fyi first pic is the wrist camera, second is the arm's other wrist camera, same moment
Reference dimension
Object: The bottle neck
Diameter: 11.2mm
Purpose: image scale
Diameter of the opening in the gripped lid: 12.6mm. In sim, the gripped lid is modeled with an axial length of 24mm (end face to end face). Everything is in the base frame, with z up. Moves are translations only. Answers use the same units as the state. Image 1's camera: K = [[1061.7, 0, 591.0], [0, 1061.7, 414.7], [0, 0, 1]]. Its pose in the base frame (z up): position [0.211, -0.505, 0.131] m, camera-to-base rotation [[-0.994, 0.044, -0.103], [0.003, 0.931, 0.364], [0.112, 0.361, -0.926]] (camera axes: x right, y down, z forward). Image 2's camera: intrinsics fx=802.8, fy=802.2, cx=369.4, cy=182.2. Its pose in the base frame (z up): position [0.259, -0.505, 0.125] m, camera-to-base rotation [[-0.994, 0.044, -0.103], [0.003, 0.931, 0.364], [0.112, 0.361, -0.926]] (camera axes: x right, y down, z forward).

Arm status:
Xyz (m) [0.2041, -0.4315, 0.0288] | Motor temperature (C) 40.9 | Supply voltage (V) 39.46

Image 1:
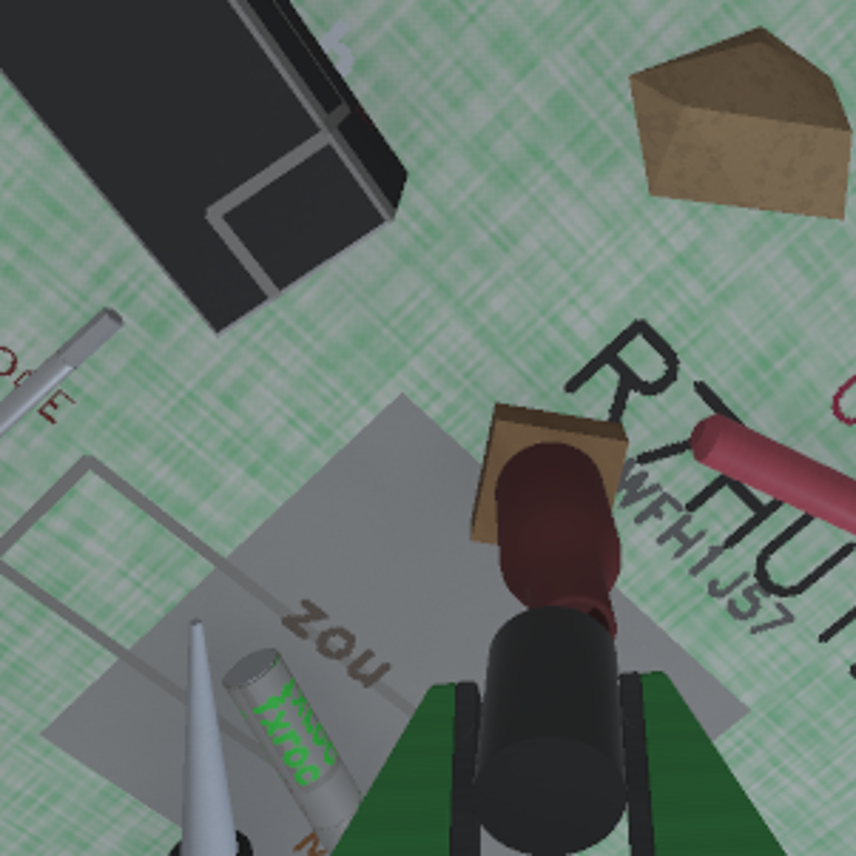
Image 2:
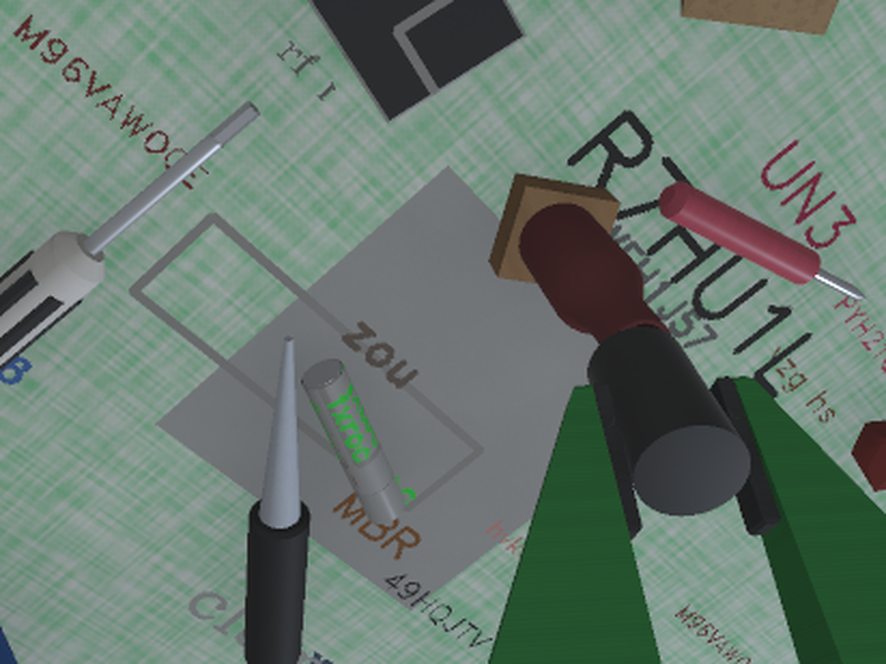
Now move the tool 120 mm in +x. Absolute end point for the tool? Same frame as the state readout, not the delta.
[0.3241, -0.4315, 0.0288]

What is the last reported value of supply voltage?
39.46 V

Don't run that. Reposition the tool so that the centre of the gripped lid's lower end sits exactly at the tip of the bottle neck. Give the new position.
[0.2009, -0.4317, 0.0236]
